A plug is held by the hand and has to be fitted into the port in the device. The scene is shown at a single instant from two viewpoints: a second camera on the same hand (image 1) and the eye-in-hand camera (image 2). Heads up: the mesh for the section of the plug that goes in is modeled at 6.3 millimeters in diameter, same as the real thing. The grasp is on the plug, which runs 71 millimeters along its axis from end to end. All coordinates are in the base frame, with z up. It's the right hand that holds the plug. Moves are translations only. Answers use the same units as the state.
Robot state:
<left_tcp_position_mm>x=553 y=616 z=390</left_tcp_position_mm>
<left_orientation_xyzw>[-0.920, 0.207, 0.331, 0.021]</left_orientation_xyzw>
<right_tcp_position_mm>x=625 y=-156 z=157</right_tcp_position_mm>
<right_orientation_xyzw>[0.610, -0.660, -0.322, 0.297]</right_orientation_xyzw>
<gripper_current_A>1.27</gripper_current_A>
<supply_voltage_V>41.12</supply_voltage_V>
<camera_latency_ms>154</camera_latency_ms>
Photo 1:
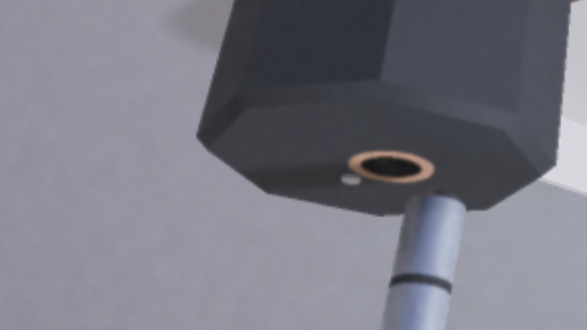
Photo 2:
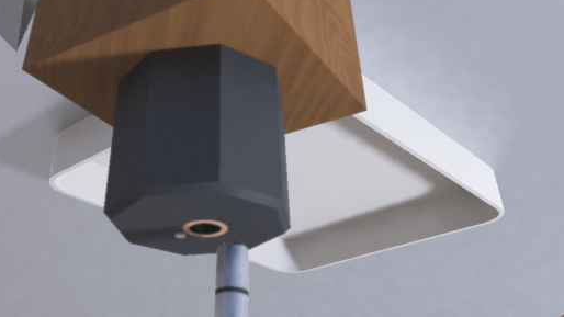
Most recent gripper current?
1.27 A
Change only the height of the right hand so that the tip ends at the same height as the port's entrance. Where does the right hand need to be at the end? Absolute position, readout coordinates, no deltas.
x=625 y=-156 z=154
